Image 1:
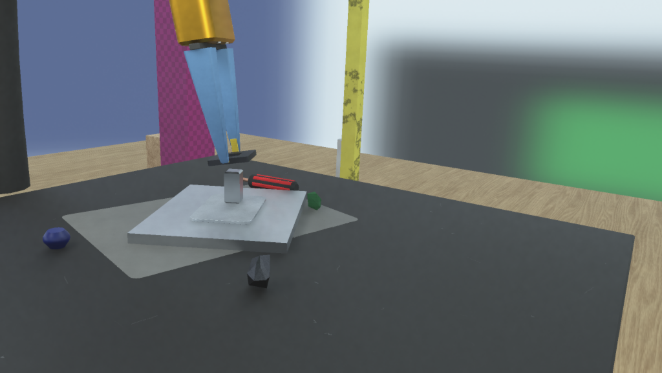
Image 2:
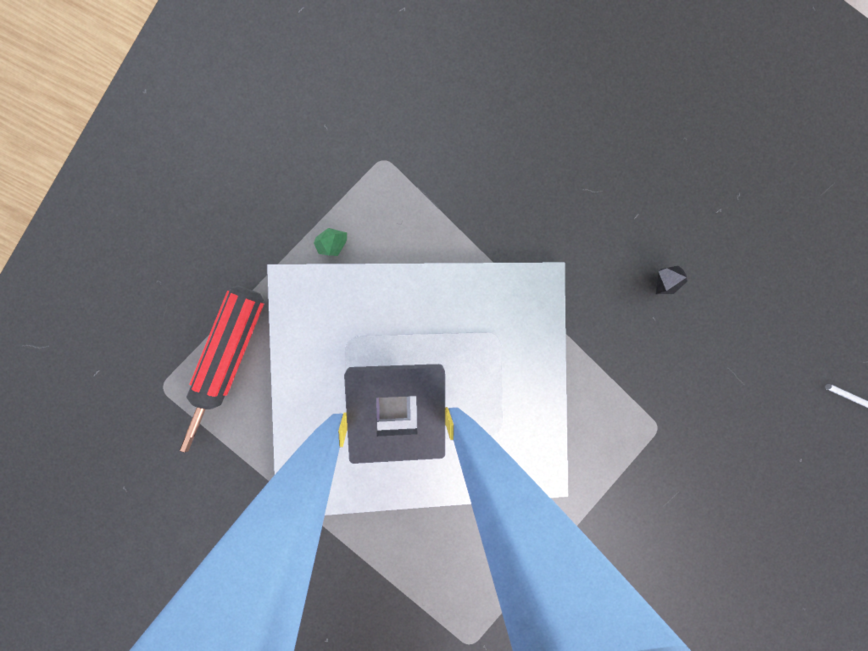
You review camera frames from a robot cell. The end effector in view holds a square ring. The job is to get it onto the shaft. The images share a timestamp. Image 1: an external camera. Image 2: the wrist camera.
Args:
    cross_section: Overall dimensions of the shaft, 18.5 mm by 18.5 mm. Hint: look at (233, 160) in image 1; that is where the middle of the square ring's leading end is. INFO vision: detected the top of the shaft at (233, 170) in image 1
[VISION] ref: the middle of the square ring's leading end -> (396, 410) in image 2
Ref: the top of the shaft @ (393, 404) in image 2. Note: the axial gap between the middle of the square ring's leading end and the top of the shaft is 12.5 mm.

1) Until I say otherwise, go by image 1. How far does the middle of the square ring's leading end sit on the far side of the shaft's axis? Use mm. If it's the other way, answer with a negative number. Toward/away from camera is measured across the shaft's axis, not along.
-1.7

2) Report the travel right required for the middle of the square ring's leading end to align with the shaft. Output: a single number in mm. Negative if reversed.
+0.5

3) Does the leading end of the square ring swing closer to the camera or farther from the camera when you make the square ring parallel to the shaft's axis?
farther

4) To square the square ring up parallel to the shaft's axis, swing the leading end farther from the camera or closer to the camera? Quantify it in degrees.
farther, 4°

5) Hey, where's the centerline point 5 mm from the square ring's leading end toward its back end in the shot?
(232, 156)

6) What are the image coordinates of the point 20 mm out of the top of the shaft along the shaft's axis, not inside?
(233, 153)

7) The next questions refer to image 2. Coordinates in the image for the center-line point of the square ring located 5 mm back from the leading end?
(396, 415)

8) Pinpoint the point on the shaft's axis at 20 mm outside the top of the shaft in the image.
(393, 414)

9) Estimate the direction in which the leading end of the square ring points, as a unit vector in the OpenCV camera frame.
[-0.09, -0.19, 0.98]

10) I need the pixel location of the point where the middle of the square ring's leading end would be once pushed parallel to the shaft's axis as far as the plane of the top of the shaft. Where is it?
(396, 404)

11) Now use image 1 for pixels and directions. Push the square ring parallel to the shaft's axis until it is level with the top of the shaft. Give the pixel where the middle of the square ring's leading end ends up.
(233, 170)
